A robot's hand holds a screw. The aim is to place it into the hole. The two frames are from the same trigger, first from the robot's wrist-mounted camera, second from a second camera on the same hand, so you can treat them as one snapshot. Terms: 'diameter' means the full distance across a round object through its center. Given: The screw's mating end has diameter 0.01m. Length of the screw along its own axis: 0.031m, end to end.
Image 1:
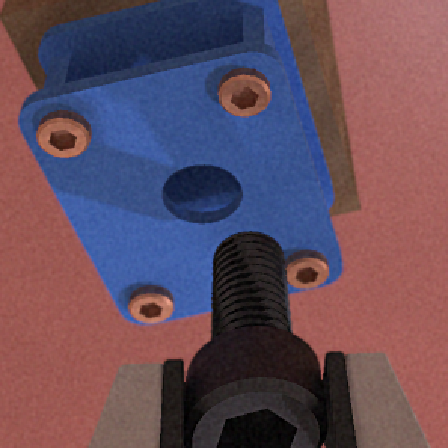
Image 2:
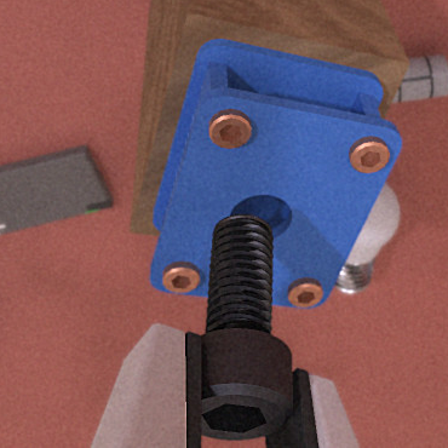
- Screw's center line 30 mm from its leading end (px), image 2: (235, 410)
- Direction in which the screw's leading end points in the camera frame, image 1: [-0.13, -0.44, 0.89]
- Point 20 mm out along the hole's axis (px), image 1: (198, 305)

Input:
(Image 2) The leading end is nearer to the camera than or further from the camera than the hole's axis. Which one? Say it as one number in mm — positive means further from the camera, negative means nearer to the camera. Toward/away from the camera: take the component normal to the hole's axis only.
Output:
-6.4

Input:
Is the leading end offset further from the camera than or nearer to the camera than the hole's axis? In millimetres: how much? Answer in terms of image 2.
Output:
Nearer, 6.4 mm

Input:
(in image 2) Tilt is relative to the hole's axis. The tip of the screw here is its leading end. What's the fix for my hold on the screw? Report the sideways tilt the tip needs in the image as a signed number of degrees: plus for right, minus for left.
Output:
-6°
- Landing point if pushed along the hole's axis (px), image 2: (240, 193)
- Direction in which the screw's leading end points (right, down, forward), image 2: [-0.03, -0.69, 0.72]
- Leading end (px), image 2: (243, 231)
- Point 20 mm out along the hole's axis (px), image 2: (270, 306)
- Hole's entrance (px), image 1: (202, 194)

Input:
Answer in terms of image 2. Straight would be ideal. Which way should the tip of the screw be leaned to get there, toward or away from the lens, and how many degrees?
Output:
Away from the lens, 7°

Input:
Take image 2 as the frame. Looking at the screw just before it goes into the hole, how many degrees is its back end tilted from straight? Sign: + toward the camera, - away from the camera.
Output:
-7°
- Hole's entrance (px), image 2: (260, 218)
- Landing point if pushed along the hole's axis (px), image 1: (247, 211)
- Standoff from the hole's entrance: 9.3 mm
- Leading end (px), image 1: (248, 259)
